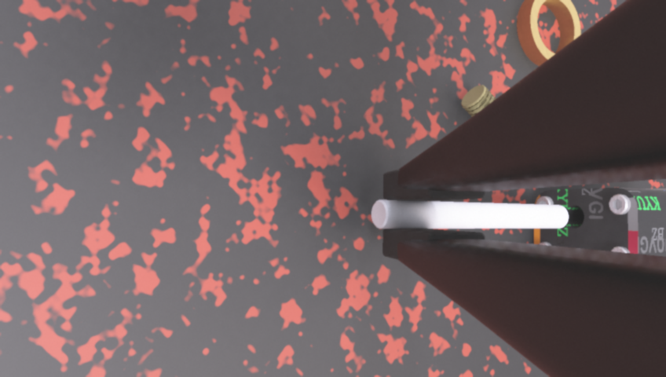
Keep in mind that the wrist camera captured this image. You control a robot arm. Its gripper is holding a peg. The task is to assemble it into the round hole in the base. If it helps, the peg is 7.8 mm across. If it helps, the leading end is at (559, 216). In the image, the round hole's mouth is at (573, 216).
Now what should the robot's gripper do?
It's lined up and straight, so slide it straight in.
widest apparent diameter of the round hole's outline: 24 px
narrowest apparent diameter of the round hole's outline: 20 px
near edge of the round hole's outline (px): (584, 216)
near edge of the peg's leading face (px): (567, 216)
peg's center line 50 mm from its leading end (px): (446, 215)
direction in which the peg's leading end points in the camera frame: [0.86, 0.03, 0.50]
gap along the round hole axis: 7.6 mm
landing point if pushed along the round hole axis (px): (573, 216)
